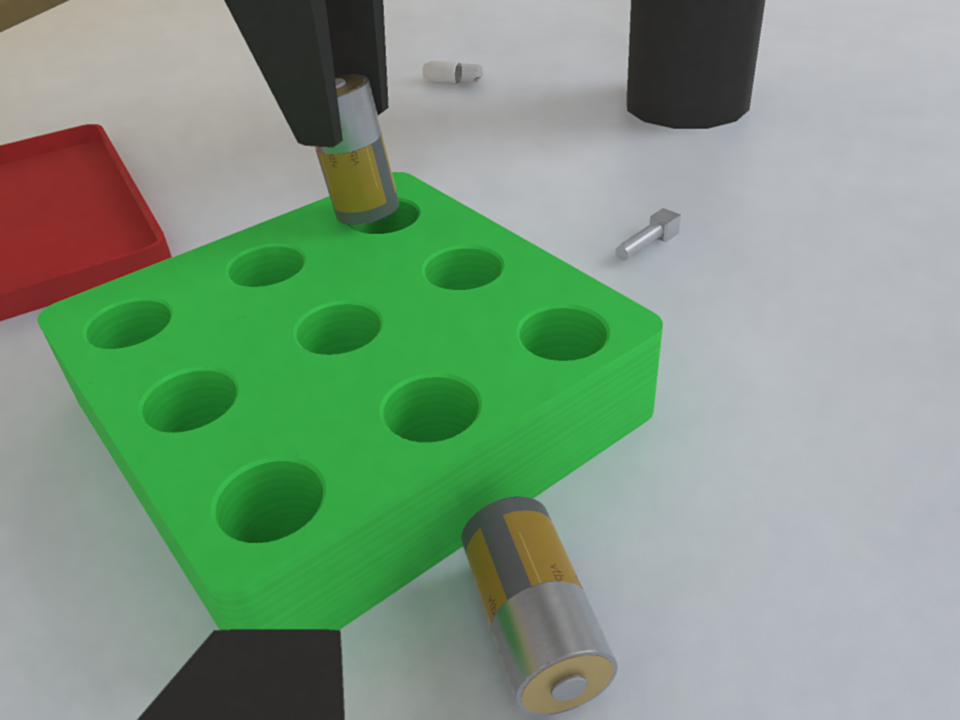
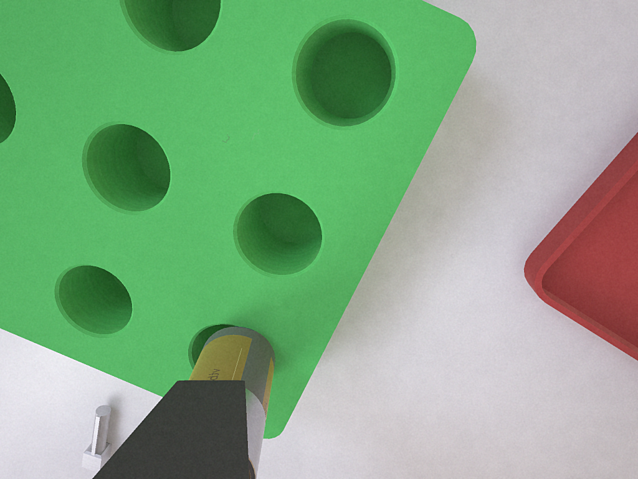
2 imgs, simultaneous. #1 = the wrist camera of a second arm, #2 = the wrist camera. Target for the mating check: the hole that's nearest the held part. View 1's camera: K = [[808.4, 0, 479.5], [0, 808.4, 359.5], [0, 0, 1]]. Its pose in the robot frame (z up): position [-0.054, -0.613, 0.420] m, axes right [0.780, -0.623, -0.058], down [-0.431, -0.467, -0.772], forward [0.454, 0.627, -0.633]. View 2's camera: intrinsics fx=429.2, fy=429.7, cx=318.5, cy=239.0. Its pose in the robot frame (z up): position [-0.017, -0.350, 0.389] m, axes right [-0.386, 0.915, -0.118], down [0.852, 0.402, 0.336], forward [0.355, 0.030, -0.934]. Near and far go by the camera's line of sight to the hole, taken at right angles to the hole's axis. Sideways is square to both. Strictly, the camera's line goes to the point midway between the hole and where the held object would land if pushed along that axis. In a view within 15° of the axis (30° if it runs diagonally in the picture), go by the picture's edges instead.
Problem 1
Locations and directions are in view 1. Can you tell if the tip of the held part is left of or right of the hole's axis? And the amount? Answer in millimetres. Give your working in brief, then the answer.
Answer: Tip at (367, 209), hole at (383, 214)
Gap along the axis ≈ 2.7 mm
Pushed straight in, it lands at (368, 215)
Its miss has a component of 14.6 px left
Scale that way ≈ 2.5 px/mm
Offset = 14.6 / 2.5 = 5.8 mm
So: 5.8 mm left
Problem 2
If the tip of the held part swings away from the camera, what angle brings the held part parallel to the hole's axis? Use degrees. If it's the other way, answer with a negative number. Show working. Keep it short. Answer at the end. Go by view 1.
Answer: If it were straight, the held part would be seen about 62° from end-on
It's seen about 66° from end-on
Its tail end leans 66 - 62 = 4° away from the camera, so its tip points toward the camera
So: +4
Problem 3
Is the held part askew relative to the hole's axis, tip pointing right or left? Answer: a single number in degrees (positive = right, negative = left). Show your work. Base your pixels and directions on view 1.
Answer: Tip at (367, 209)
30 mm back along its center line: (347, 138)
If it were straight, that would be at (356, 138)
The difference has a component of 8.2 px left
At about 2.67 px/mm, that's 8.2 / 2.67 = 3.1 mm
Its tail end leans asin(3.1 / 30) = 6° that way, so its tip points right
So: +6
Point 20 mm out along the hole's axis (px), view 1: (376, 169)
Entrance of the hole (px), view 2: (227, 359)
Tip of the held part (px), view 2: (238, 358)
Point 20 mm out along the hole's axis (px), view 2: (208, 396)
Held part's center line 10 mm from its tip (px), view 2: (233, 375)
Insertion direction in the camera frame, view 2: [0.12, -0.34, 0.93]
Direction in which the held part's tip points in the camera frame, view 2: [0.00, -0.32, 0.95]
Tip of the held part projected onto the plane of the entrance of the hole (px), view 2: (241, 353)
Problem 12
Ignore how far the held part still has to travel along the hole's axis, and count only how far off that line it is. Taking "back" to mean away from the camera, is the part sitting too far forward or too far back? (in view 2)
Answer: too far forward
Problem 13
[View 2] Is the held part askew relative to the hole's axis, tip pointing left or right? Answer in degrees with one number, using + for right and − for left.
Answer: -6
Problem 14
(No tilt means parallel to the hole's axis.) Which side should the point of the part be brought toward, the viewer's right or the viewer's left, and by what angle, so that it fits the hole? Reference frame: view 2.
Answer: The viewer's right, 6°
